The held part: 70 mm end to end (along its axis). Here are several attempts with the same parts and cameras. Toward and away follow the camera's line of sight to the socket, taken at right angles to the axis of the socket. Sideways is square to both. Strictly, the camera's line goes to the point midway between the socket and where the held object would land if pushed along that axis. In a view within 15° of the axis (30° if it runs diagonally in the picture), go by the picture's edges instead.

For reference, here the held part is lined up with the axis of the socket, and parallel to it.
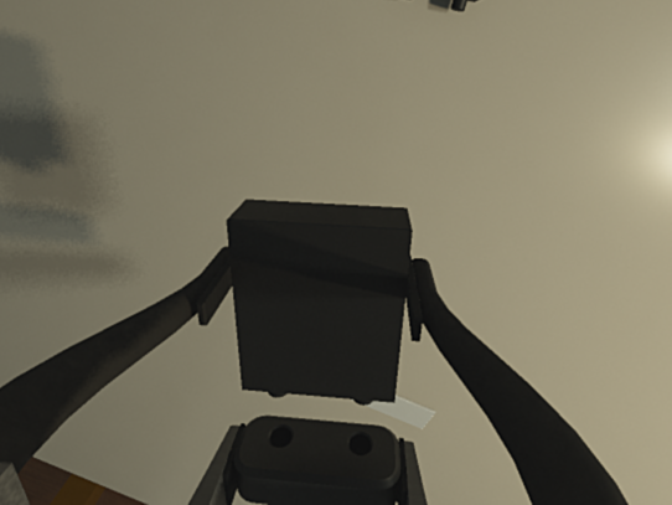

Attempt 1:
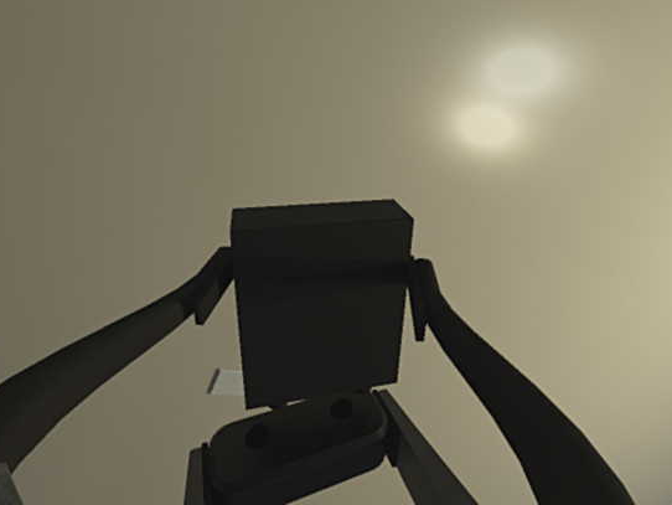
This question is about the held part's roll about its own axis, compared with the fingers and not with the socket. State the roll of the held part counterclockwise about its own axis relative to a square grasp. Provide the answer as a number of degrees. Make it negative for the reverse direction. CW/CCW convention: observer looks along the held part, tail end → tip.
18
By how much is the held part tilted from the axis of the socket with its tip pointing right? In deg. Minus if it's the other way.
0
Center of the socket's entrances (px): (301, 421)
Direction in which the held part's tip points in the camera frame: [-0.03, 0.93, 0.36]

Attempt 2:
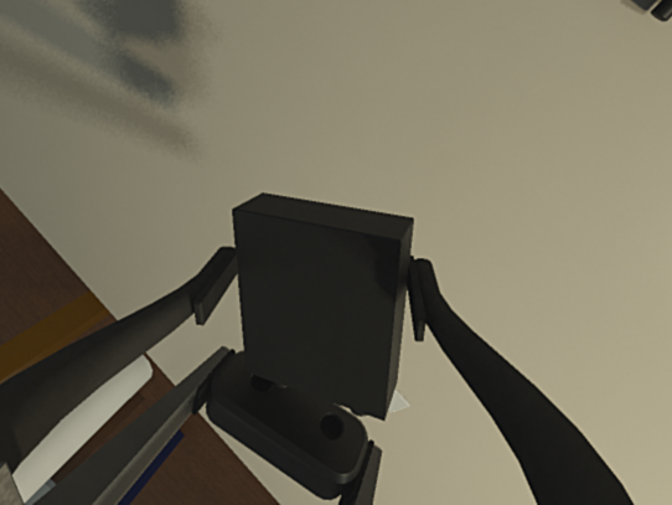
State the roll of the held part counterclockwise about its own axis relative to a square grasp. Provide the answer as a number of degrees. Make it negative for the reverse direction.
-17
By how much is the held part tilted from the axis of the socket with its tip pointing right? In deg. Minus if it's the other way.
21
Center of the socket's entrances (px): (296, 402)
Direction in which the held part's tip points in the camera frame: [-0.03, 0.93, 0.36]

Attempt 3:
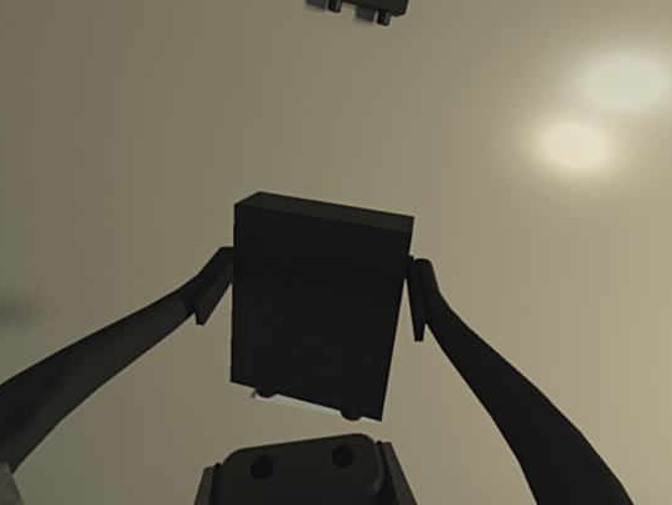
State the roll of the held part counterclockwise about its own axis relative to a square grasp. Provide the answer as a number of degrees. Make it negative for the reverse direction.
-8
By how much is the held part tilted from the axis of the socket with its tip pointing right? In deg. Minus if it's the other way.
-5
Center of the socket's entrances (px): (302, 460)
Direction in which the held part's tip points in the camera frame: [-0.10, 0.95, 0.28]

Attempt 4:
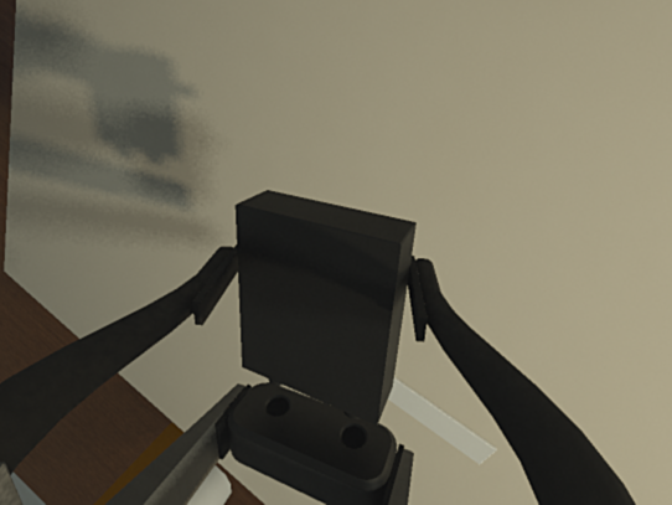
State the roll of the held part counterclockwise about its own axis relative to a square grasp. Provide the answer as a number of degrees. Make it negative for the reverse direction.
-19
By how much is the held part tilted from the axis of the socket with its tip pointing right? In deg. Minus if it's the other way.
-2
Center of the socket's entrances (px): (314, 419)
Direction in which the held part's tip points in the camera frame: [-0.06, 0.93, 0.35]

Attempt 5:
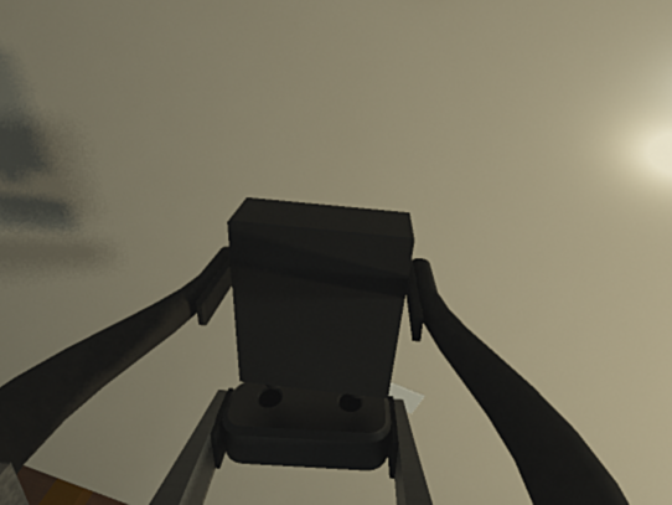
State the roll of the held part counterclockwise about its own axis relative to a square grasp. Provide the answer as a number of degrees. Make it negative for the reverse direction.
0
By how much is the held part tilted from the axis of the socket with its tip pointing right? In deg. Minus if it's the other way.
-2
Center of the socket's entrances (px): (309, 398)
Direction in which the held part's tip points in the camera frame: [-0.07, 0.90, 0.43]

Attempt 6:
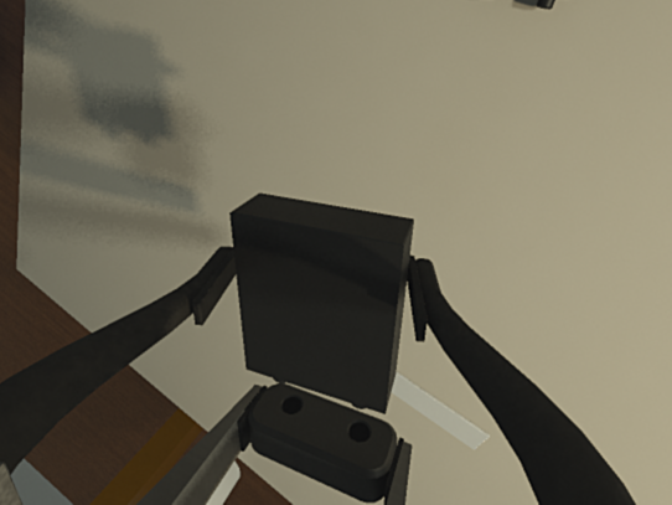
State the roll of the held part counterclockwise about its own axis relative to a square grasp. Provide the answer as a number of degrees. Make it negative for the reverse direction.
-14
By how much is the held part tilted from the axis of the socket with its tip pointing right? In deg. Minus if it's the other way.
0
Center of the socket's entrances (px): (324, 417)
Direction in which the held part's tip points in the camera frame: [-0.03, 0.91, 0.41]

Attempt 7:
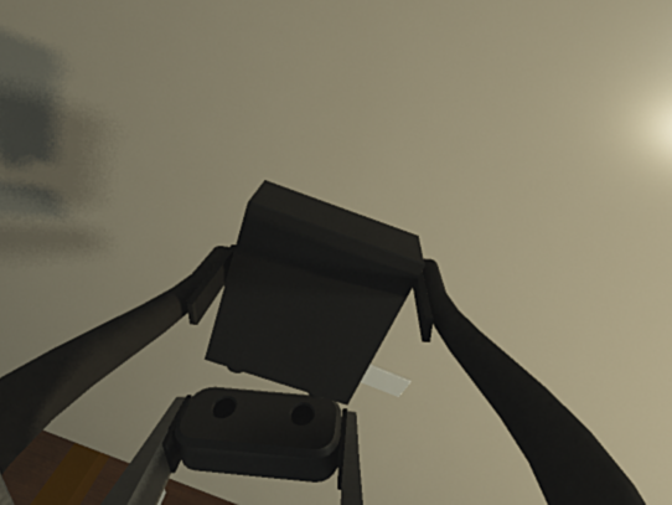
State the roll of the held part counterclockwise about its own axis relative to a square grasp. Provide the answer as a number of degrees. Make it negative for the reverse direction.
0
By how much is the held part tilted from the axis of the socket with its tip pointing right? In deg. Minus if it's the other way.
-18
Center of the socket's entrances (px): (262, 410)
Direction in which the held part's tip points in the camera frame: [-0.34, 0.84, 0.41]
